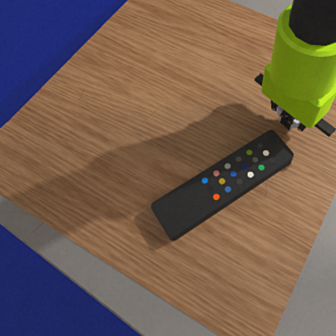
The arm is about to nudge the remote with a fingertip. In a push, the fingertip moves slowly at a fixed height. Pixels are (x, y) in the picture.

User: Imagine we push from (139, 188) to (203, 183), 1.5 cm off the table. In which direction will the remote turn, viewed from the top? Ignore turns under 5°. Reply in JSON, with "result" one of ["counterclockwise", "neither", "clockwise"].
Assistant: {"result": "counterclockwise"}
